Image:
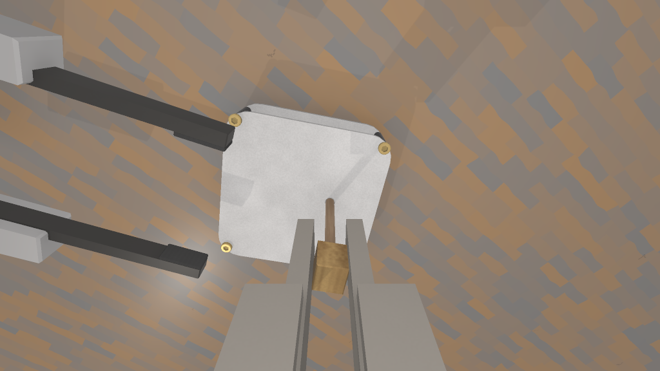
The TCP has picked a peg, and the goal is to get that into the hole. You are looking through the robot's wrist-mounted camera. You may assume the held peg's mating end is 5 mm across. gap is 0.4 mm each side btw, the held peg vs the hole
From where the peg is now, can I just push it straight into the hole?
Yes. It's lined up and straight, so push it straight in.
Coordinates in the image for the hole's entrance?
(329,202)
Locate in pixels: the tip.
(329,202)
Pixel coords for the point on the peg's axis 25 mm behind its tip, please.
(330,224)
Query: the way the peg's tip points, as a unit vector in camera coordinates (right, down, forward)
[0.00, -0.41, 0.91]
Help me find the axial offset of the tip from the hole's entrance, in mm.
0
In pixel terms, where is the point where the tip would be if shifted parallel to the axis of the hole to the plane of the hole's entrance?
(329,202)
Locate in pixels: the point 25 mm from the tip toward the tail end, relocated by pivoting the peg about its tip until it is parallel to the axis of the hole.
(329,224)
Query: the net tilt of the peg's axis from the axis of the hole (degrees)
0
